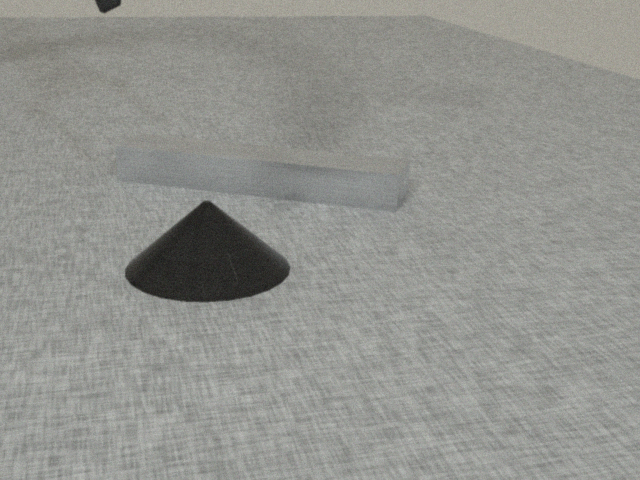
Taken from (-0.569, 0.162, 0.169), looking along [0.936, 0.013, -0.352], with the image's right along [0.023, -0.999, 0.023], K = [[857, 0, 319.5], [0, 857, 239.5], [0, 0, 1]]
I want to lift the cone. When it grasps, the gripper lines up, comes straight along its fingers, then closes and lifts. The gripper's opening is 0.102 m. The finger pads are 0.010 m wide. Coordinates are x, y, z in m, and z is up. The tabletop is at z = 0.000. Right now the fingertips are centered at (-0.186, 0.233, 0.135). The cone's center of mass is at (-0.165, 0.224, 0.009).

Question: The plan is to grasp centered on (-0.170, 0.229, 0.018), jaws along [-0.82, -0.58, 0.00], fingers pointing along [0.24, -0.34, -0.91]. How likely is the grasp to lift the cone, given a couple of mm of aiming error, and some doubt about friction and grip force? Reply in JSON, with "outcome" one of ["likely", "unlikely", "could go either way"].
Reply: {"outcome": "unlikely"}
